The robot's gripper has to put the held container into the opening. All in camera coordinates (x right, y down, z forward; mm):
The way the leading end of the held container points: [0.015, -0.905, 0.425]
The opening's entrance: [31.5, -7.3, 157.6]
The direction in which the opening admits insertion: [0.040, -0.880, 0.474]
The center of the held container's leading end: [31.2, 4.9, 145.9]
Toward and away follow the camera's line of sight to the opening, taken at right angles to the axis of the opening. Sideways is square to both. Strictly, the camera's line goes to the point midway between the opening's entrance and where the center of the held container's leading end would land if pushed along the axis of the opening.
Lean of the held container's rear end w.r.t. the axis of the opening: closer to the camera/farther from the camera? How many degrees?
Farther, 3.4 degrees

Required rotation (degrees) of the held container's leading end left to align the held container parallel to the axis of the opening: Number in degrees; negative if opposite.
-0.8

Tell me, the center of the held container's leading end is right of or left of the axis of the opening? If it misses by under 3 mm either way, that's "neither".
neither

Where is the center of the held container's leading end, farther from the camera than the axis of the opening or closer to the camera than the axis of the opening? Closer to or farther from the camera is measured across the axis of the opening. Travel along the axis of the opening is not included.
Closer
